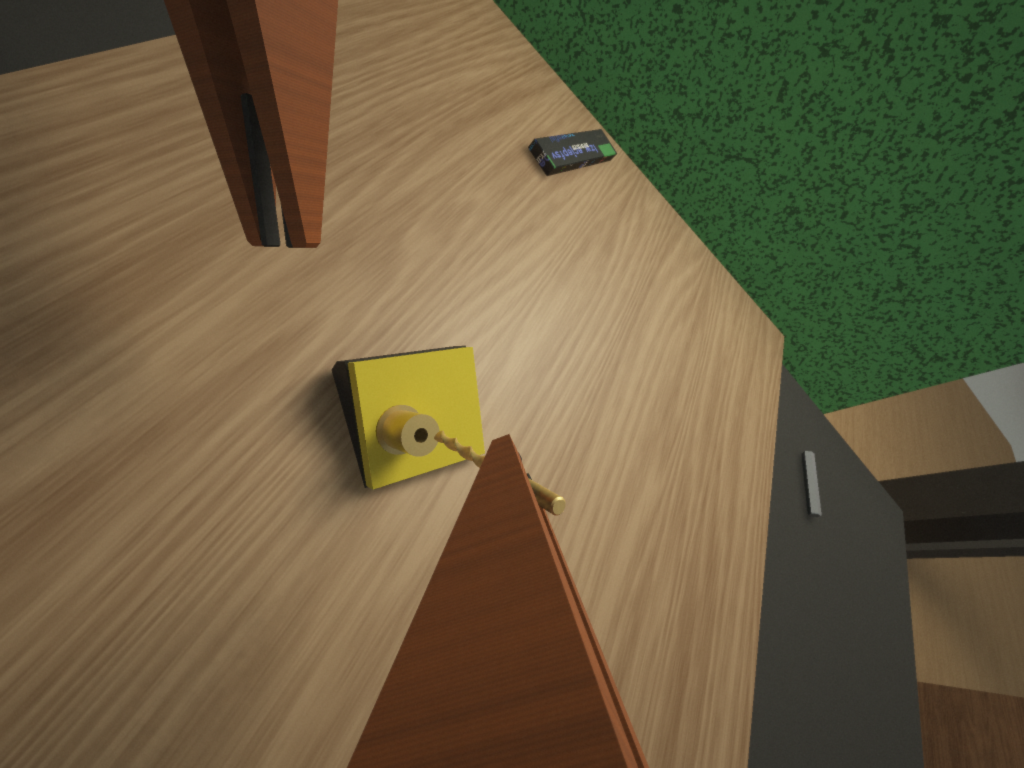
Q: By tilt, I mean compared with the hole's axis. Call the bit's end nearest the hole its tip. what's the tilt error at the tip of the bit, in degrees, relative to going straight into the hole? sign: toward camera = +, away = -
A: -5°

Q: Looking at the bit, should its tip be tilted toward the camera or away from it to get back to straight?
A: toward

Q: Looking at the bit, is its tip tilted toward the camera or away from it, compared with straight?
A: away

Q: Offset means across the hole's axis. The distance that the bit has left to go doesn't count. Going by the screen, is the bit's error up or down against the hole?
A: The error is up on the screen.

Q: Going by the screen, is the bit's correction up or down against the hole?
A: The correction is down on the screen.

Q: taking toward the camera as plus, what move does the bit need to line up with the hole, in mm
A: -3.1 mm

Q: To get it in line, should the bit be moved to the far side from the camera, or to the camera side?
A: To the far side from the camera, 3.1 mm.

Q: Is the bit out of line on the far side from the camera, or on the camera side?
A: On the camera side, 3.1 mm.

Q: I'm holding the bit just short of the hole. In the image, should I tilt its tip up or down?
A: Down

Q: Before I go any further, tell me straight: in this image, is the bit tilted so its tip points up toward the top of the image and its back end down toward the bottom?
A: Yes
